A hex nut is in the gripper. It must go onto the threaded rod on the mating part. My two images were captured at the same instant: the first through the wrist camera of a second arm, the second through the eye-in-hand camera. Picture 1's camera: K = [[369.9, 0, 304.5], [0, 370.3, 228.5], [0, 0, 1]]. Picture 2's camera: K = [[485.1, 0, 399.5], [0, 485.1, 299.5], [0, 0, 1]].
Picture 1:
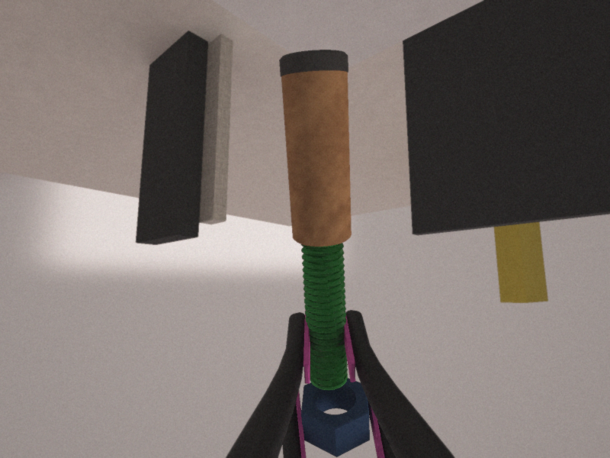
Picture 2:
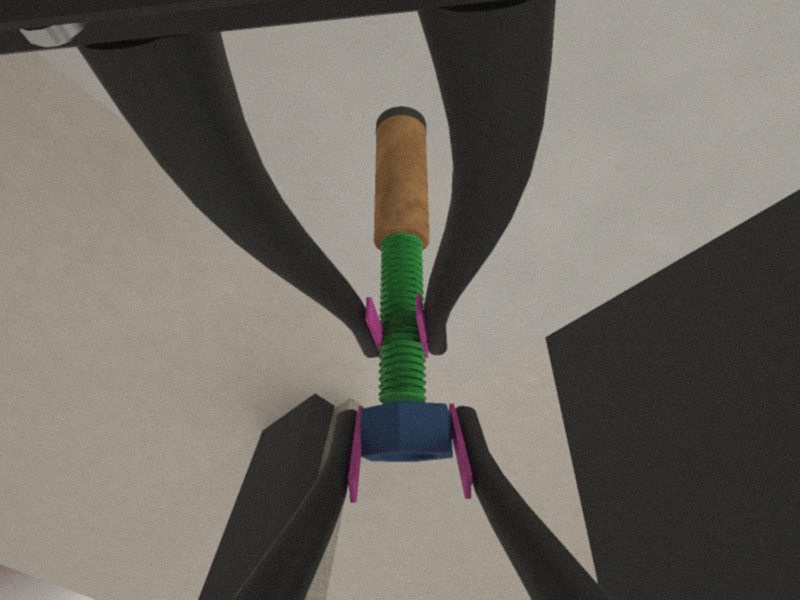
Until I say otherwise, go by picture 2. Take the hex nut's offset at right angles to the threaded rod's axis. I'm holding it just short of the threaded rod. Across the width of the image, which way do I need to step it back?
To the left.
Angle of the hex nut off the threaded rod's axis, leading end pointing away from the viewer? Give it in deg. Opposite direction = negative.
-2
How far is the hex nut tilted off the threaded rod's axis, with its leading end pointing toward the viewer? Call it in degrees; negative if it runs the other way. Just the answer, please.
2
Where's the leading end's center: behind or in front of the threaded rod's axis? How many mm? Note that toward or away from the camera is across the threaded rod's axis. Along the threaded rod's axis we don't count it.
4.7 mm in front
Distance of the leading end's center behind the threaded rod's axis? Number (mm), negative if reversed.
-4.7
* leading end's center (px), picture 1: [334, 397]
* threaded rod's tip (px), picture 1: [328, 377]
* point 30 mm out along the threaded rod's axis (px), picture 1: [332, 454]
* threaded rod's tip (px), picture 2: [402, 401]
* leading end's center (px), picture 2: [406, 410]
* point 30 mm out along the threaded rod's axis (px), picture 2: [403, 539]
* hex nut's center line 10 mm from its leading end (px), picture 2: [408, 456]
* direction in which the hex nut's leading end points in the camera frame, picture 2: [-0.02, -0.91, 0.41]
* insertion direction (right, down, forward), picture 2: [0.00, -0.90, 0.44]
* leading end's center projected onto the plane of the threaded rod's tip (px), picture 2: [406, 396]
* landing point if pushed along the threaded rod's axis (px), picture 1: [334, 388]
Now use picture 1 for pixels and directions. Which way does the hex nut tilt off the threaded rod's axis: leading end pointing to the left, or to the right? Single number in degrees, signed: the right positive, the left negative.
-1
